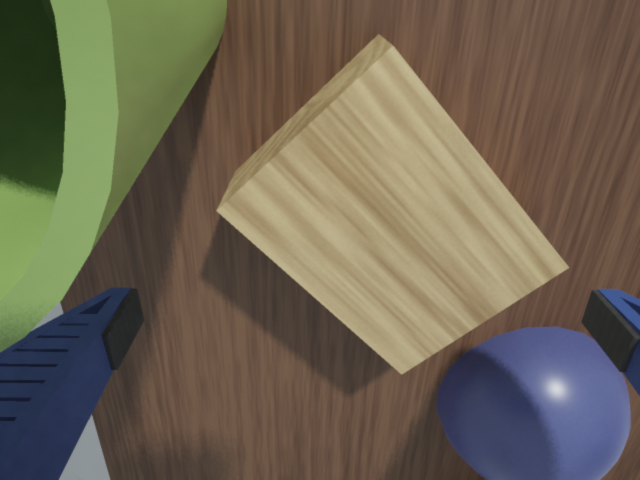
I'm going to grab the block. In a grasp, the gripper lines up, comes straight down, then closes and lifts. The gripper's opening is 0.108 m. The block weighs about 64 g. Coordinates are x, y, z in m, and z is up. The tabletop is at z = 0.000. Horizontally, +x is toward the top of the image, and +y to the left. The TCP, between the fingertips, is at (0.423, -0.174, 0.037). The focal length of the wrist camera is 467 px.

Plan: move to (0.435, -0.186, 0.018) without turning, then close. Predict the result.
It's held firmly, and lifts cleanly.

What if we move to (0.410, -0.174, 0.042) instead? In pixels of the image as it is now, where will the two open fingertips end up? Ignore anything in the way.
(143, 360) and (582, 362)

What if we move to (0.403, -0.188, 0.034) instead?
(208, 356) and (611, 357)

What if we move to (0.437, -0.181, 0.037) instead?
(161, 253) and (634, 254)
